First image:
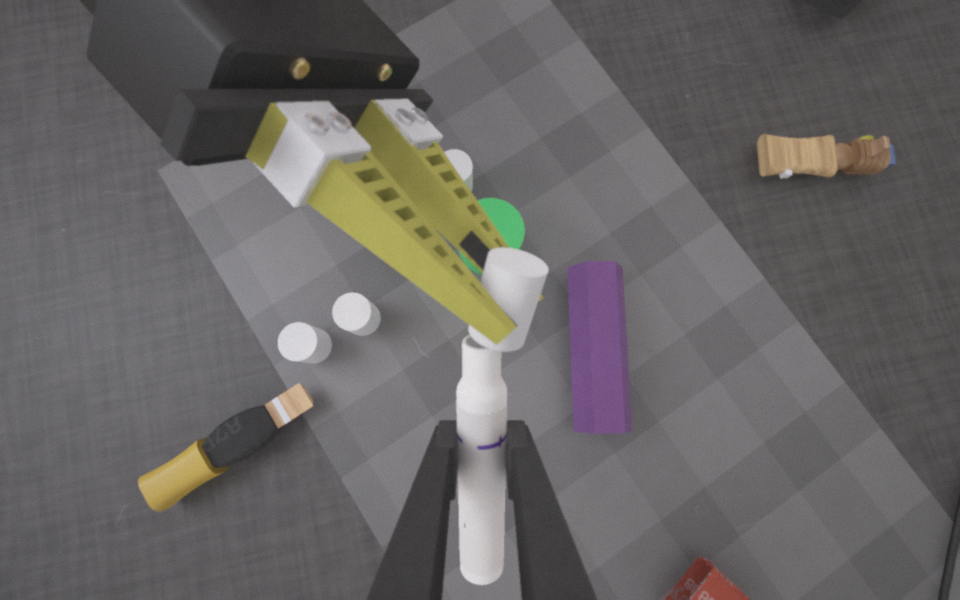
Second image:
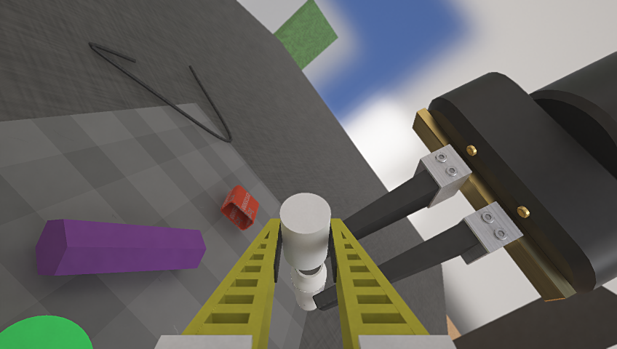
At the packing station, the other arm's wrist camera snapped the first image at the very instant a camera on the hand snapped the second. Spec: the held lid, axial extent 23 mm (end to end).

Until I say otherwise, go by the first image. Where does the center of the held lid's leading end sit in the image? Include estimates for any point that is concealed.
(496, 334)

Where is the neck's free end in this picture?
(481, 341)

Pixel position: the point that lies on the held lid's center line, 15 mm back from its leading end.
(510, 288)

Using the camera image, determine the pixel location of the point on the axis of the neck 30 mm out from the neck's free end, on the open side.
(481, 238)

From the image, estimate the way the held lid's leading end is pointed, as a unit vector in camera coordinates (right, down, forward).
[-0.23, 0.85, 0.46]

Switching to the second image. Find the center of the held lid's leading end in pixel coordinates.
(305, 250)

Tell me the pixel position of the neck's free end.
(308, 262)

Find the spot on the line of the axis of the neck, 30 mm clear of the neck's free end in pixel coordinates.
(309, 237)

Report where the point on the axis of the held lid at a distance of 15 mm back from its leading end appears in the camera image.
(305, 227)

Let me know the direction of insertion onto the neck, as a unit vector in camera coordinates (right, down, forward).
[0.01, 0.47, 0.88]

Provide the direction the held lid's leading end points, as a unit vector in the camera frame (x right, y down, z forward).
[0.00, 0.68, 0.73]

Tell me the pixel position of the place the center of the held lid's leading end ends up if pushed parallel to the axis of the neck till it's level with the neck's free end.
(305, 252)

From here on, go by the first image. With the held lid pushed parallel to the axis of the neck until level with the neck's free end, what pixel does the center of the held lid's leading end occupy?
(496, 341)

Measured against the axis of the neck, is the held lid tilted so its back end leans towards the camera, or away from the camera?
Towards

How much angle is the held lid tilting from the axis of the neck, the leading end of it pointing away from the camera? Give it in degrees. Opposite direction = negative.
6.7

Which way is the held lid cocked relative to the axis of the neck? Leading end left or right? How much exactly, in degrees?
13.6° left

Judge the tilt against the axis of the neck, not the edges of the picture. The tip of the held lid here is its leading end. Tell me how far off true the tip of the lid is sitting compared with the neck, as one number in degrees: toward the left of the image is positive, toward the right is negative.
13.6°

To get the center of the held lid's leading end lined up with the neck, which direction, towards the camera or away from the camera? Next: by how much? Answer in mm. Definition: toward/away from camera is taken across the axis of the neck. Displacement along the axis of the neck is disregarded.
0 mm
